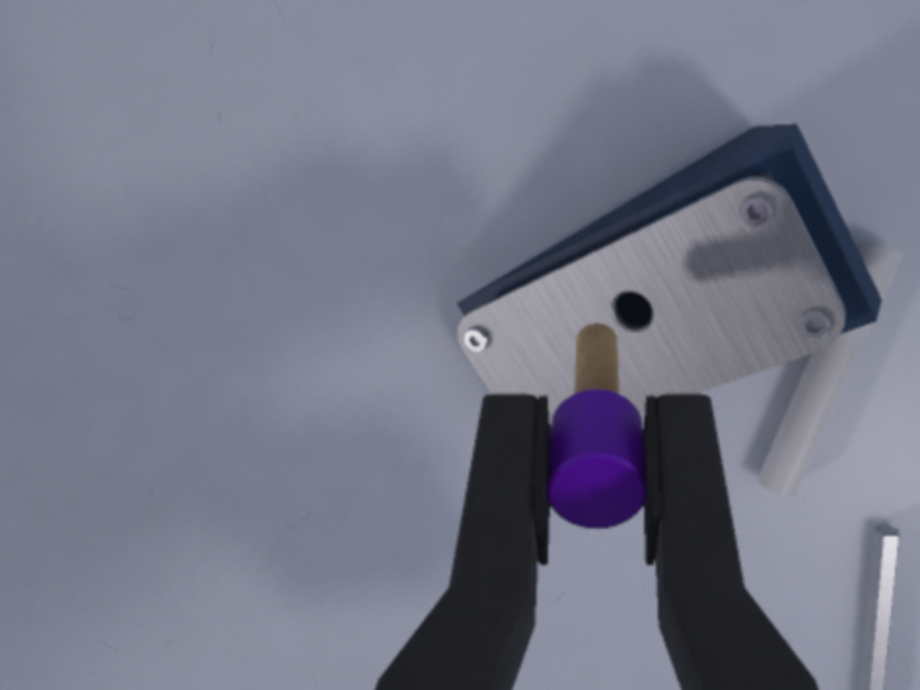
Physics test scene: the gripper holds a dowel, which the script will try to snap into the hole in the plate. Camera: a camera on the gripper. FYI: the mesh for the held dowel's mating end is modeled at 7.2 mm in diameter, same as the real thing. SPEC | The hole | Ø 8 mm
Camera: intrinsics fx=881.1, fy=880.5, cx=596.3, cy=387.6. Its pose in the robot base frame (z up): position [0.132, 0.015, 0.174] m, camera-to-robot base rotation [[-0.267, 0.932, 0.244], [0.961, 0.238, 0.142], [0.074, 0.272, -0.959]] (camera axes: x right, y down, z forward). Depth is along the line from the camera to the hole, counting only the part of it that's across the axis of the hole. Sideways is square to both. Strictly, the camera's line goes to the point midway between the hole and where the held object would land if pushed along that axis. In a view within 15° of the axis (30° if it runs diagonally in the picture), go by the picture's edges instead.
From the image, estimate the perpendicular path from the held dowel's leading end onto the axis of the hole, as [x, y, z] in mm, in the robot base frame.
[3.9, 0.8, -1.2]
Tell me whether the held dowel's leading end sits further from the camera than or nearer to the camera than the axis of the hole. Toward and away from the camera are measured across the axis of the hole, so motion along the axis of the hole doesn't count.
nearer
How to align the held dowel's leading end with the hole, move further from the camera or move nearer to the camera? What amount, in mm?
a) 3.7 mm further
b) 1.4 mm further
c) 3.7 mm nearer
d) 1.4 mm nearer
a
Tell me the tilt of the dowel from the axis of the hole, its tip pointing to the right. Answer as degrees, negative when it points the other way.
-20
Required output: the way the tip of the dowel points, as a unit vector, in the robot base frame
[-0.33, -0.02, -0.94]
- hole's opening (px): (632, 311)
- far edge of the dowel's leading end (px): (588, 349)
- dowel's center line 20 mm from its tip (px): (596, 405)
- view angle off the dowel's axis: 32°
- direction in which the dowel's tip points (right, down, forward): [0.00, -0.57, 0.82]
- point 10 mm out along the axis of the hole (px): (614, 334)
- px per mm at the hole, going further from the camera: 4.4
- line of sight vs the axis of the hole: 32°
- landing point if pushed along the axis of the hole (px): (634, 292)
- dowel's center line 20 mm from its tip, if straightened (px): (550, 394)
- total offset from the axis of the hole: 4.2 mm
